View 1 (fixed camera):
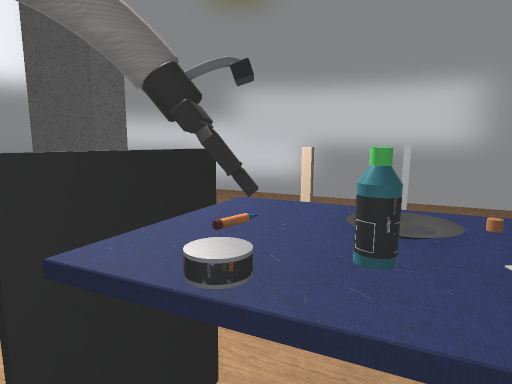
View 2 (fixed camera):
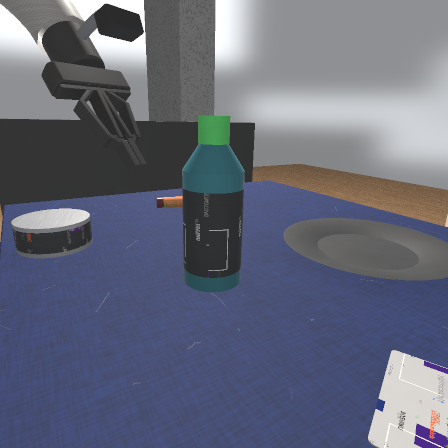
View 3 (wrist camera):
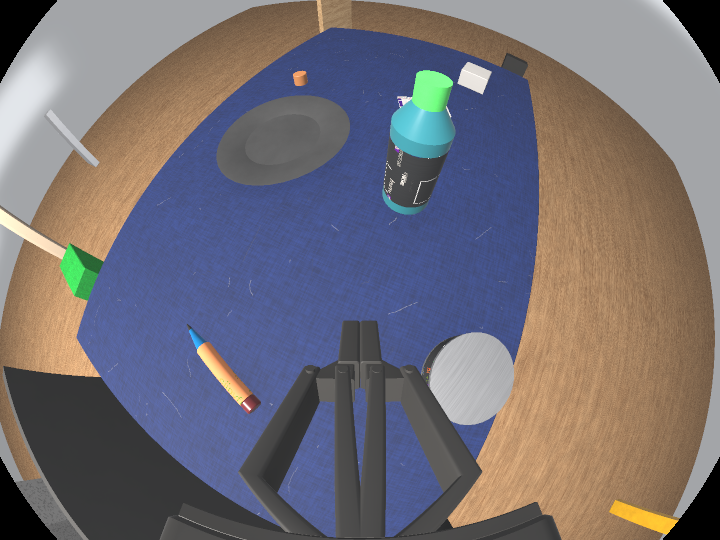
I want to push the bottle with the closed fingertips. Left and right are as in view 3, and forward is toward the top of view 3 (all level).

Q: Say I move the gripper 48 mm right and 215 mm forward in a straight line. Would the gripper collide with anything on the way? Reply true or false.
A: true
